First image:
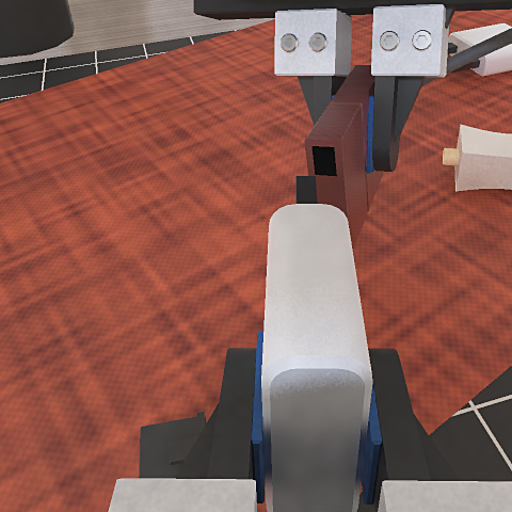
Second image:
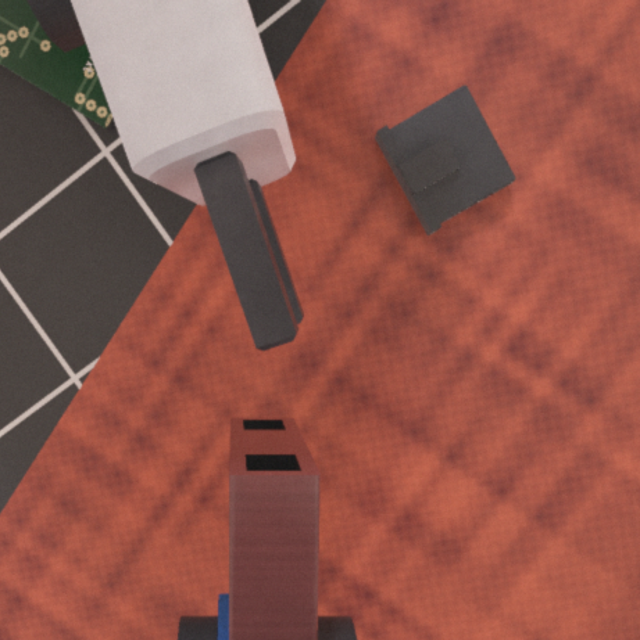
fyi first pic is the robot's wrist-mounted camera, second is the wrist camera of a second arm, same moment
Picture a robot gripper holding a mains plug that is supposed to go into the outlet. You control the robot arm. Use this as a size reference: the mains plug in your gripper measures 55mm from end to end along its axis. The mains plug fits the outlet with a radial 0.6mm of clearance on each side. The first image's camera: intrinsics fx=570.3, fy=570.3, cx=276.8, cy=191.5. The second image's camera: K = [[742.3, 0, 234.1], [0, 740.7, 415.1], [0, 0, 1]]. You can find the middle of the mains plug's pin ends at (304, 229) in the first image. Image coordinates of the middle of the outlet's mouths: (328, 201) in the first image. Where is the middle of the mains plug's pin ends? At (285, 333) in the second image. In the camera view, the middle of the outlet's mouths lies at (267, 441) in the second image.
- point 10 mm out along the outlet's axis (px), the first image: (316, 225)
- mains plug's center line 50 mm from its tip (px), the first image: (313, 427)
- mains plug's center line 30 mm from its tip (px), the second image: (193, 65)
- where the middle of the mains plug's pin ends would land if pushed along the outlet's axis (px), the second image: (284, 441)
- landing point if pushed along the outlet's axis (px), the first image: (320, 199)
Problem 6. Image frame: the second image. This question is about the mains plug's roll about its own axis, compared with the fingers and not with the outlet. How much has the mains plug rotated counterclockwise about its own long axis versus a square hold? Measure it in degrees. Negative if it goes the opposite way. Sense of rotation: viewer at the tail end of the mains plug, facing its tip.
0
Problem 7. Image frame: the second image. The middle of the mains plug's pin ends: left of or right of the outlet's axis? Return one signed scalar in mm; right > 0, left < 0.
2.0
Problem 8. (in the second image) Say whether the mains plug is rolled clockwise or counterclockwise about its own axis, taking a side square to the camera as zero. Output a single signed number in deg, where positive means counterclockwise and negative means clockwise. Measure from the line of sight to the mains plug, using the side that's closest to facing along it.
-4
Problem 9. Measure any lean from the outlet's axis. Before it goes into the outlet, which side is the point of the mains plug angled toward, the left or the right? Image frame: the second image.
It's angled toward the right.
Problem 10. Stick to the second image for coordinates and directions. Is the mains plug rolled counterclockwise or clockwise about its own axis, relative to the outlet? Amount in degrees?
clockwise, 7°
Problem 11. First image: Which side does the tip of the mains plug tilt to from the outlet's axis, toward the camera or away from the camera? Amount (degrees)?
away, 9°
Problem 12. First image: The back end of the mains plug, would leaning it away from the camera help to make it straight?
Yes
